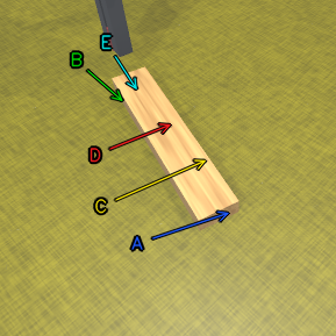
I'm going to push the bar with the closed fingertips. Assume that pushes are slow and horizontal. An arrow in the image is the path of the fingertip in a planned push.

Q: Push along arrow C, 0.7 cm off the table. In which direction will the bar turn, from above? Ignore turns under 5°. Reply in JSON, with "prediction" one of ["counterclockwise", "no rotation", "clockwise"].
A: {"prediction": "counterclockwise"}
